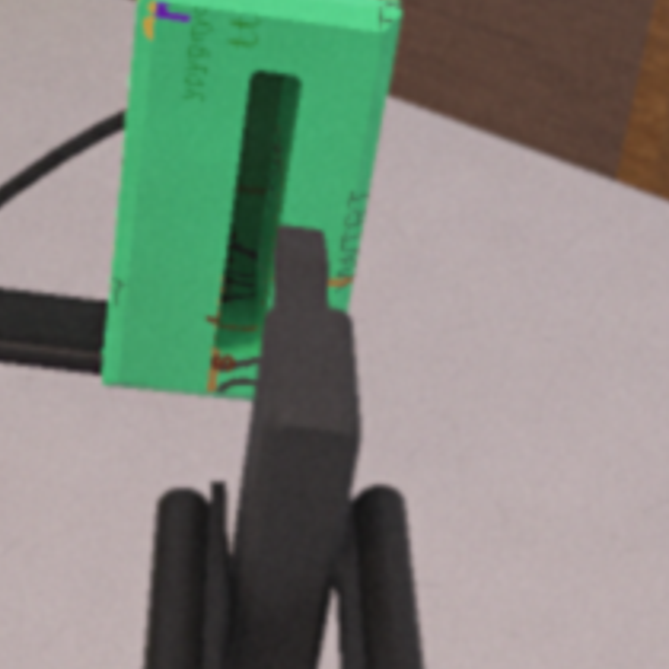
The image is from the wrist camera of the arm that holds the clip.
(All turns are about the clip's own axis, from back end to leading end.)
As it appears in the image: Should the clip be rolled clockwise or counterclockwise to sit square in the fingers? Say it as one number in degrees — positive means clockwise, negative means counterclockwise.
-9

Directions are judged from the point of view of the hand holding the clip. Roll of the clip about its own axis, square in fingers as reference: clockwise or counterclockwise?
Clockwise

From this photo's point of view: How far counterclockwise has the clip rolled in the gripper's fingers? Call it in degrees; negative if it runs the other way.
-9
